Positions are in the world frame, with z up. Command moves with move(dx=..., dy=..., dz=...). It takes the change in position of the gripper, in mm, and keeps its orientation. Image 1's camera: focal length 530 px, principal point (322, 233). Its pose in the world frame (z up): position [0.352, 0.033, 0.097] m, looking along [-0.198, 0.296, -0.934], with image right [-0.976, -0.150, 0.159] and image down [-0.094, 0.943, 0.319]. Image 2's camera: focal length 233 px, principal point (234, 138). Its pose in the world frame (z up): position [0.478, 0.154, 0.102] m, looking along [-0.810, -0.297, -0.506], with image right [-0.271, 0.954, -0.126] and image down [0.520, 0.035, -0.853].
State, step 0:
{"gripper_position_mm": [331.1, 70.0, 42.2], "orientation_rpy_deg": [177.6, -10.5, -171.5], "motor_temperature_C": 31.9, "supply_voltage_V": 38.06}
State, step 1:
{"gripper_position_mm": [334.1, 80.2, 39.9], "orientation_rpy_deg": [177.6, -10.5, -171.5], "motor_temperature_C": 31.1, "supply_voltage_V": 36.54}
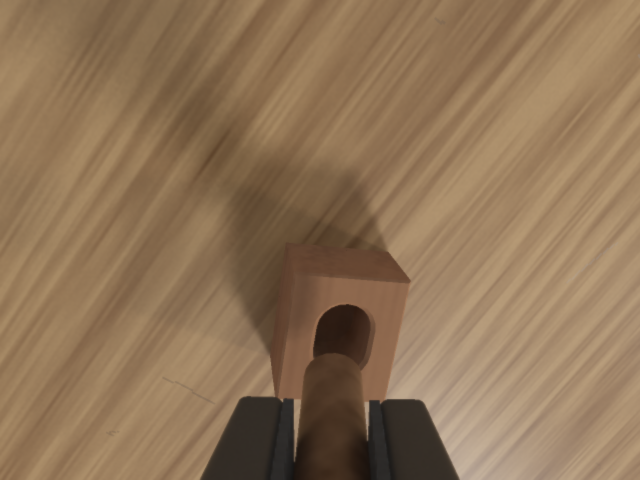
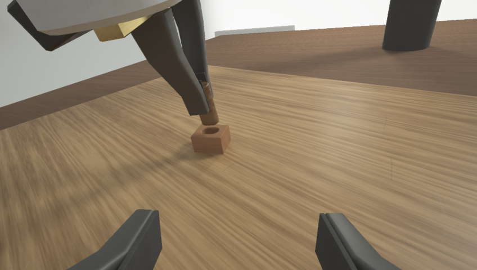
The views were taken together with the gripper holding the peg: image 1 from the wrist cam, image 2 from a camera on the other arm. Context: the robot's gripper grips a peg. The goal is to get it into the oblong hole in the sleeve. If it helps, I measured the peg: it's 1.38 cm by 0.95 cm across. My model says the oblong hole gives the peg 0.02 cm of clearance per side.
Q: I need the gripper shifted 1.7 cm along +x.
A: move(dx=17.0, dy=0.0, dz=0.0)
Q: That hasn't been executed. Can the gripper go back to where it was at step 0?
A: move(dx=-3.0, dy=-10.2, dz=2.3)
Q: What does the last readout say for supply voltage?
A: 36.54 V
